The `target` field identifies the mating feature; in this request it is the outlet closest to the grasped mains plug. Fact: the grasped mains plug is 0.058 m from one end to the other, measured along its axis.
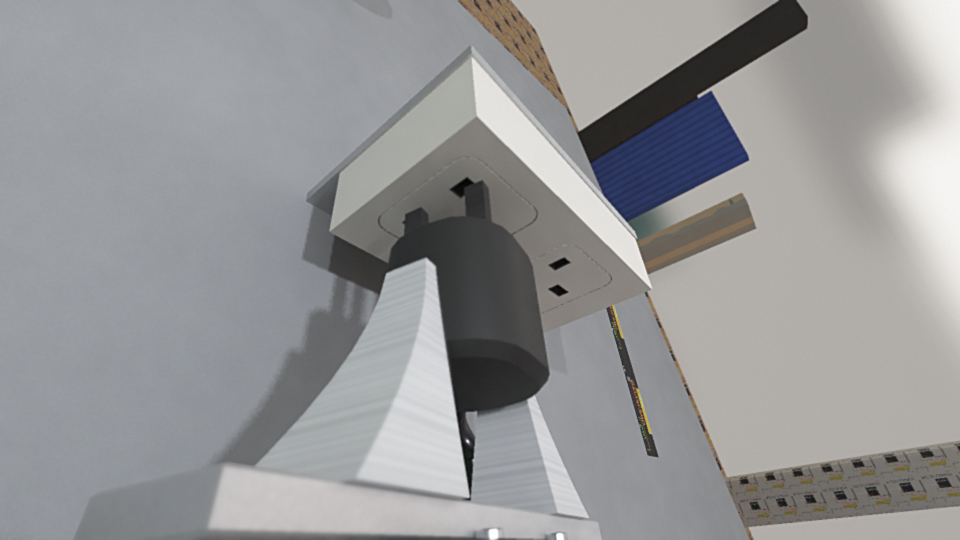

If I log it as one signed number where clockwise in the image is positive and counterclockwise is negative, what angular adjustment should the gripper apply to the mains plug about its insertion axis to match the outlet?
-12°
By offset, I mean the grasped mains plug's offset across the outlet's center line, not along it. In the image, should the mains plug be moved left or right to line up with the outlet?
Left
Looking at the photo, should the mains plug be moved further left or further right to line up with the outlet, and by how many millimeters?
Further left, 0.8 mm
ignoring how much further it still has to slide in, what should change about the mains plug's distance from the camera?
make it farther
